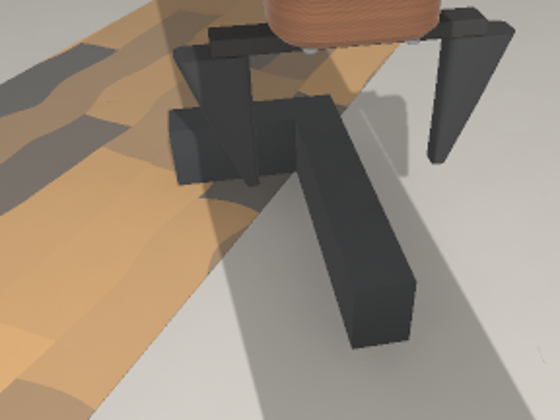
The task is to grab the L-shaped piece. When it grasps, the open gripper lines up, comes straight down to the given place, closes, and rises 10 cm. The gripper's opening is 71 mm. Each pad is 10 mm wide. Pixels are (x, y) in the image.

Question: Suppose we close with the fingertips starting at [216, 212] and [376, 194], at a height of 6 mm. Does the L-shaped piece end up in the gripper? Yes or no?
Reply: Yes
